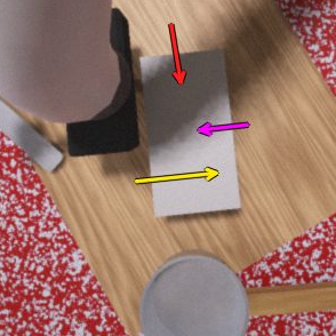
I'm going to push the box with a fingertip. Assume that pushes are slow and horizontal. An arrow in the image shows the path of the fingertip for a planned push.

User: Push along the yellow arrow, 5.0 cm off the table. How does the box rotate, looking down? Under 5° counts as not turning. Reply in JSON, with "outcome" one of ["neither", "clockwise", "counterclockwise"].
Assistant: {"outcome": "counterclockwise"}
